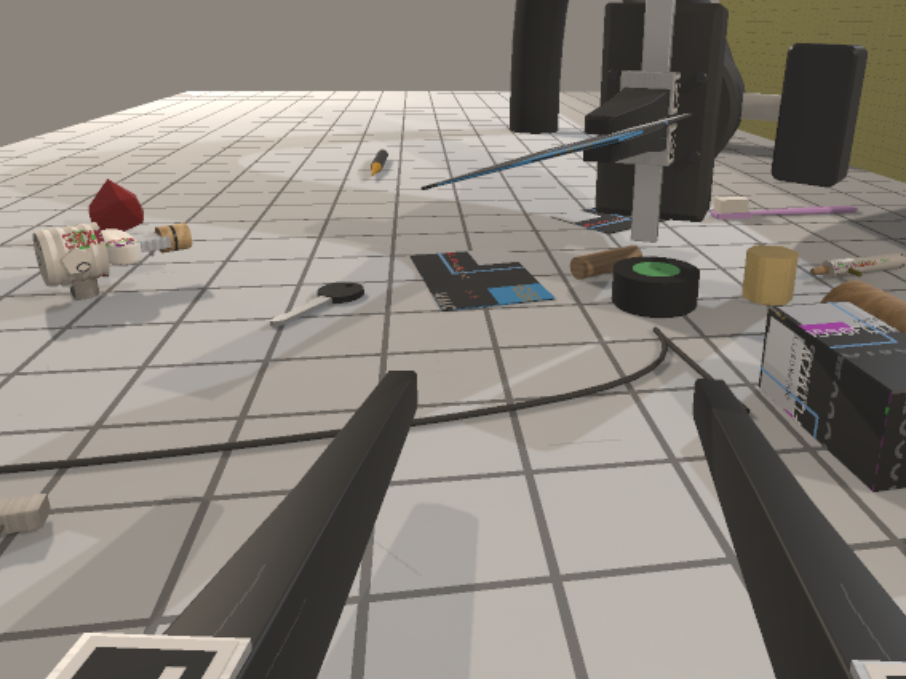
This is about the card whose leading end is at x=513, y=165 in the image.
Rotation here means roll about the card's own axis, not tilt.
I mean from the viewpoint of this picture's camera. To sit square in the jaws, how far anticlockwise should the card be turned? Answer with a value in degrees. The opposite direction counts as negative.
-17.2
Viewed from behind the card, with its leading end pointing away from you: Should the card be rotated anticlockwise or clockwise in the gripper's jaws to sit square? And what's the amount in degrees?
Anticlockwise, 17.2°
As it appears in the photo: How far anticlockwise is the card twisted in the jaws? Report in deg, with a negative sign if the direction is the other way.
17.2
